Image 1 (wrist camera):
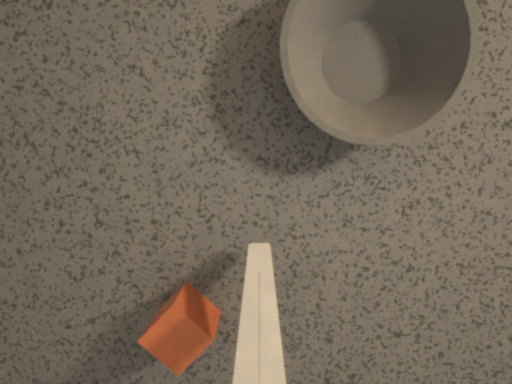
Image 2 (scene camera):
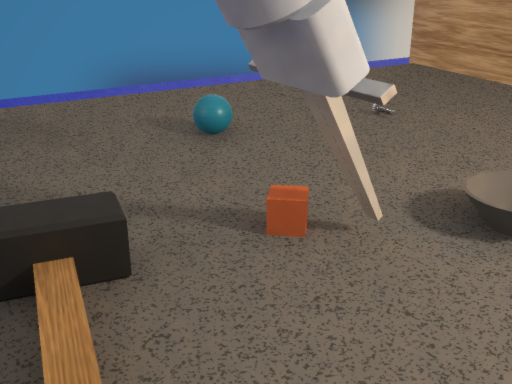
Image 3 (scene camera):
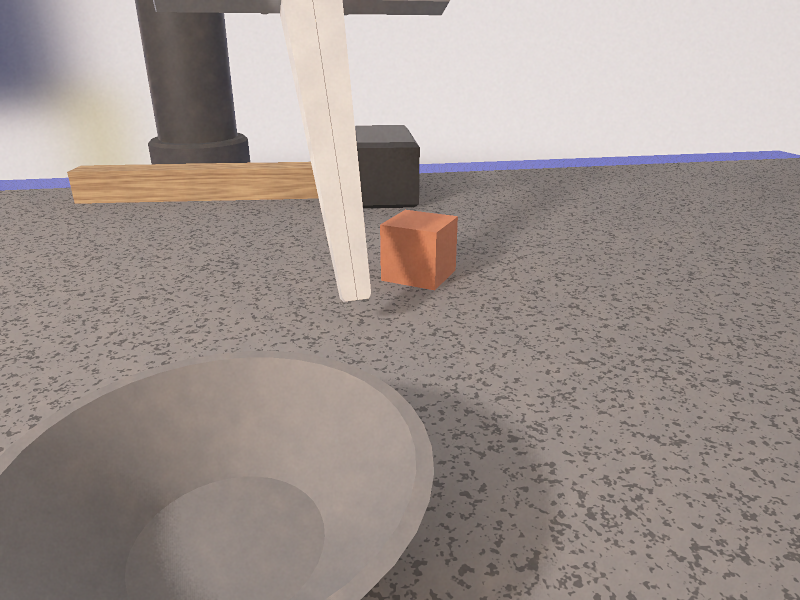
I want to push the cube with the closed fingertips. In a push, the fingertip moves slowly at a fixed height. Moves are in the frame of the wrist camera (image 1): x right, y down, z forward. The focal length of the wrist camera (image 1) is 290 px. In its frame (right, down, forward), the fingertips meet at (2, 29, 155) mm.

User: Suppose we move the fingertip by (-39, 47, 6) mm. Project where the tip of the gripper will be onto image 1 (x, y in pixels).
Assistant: (189, 328)

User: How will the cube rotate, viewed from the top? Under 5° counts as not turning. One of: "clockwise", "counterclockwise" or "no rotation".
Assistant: clockwise

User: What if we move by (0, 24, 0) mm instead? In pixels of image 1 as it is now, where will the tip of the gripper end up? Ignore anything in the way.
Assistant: (259, 291)

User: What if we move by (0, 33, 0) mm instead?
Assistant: (259, 307)
